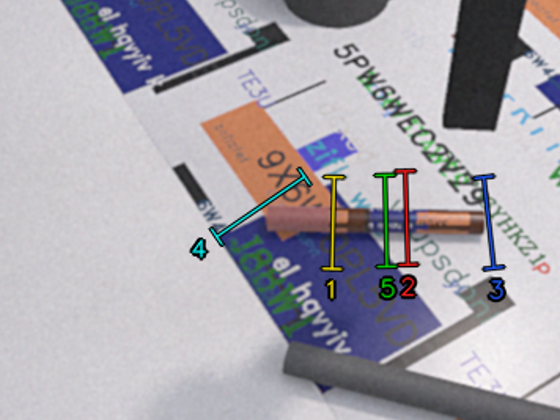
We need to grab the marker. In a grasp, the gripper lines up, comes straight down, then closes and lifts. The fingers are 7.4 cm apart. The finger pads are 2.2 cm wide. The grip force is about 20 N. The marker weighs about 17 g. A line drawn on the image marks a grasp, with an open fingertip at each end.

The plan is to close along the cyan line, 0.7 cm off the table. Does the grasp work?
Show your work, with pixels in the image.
Open fingertips: [216, 236] and [304, 176]
Way in: clear.
The fingers overlap it by 0.9 cm from their tips.
They only catch its edge, so the first finger pushes it aside.
Answer: No.
